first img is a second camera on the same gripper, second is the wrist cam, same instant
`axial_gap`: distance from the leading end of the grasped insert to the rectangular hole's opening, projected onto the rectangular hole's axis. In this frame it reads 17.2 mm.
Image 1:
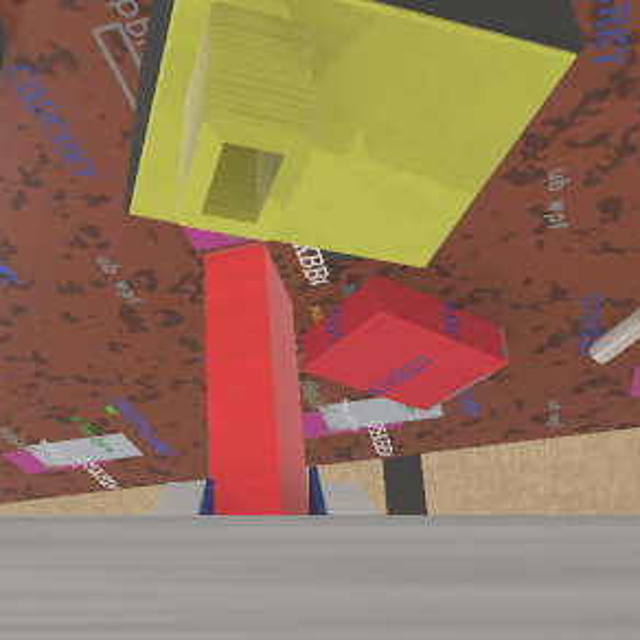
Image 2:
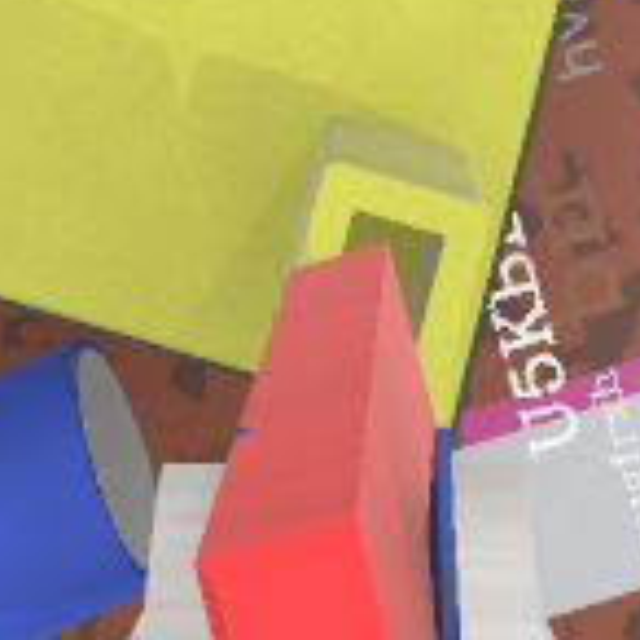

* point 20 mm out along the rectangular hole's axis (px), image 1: [239, 282]
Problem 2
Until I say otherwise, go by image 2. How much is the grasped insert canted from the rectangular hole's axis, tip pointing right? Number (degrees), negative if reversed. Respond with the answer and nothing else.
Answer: 3
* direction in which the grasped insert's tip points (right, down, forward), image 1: [-0.05, -0.86, 0.52]
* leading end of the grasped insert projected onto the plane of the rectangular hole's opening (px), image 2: [362, 291]
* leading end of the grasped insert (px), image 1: [249, 274]
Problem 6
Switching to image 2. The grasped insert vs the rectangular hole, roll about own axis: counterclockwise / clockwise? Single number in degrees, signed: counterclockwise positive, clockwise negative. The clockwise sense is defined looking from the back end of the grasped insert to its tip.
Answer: 32
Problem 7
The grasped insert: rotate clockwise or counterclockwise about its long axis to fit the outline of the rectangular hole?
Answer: clockwise
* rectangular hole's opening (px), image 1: [241, 185]
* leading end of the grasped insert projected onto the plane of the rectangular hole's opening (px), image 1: [250, 192]
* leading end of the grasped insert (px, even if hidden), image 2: [364, 343]
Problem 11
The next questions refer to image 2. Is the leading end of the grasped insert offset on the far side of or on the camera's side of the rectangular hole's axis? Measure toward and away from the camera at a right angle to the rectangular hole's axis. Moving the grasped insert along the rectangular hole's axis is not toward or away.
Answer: camera's side
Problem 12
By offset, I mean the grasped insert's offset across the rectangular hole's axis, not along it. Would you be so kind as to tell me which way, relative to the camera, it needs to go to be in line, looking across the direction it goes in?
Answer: Away from the camera
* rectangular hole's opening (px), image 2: [377, 307]
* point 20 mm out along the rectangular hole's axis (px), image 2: [382, 371]
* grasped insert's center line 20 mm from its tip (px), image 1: [255, 386]
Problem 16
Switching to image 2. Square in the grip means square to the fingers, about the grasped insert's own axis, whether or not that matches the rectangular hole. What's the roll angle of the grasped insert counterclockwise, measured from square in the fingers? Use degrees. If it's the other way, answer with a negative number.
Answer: 16
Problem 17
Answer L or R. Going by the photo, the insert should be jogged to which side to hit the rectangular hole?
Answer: R
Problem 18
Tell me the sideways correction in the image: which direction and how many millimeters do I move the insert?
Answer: Right, 1.5 mm
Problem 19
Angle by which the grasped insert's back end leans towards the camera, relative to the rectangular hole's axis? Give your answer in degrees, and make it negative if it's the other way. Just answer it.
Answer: 1
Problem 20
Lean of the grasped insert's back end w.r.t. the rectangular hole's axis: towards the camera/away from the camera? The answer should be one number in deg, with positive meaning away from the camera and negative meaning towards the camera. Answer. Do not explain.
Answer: -1
